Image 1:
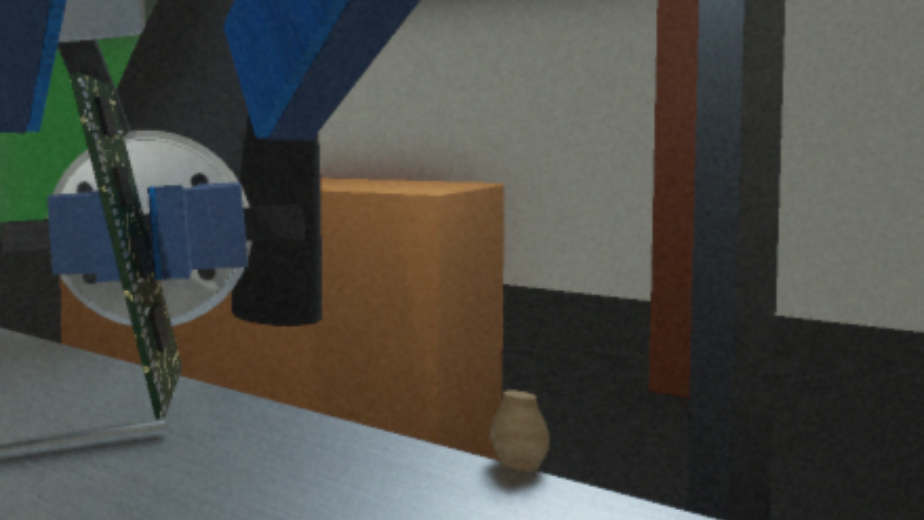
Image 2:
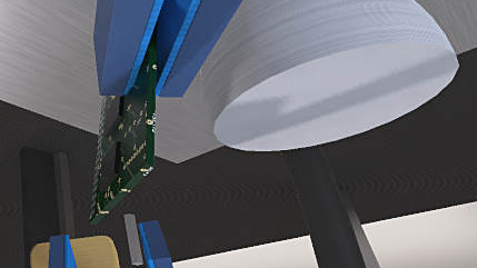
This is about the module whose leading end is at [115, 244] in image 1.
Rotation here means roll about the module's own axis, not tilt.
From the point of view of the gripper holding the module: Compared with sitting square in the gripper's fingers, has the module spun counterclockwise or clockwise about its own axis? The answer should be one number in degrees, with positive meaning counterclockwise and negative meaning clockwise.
-9
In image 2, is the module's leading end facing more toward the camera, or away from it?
away
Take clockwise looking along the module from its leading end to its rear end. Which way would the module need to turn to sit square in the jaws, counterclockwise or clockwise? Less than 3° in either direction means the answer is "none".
clockwise
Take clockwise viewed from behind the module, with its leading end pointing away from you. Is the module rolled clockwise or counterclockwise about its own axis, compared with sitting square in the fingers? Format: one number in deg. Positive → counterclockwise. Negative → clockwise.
-9
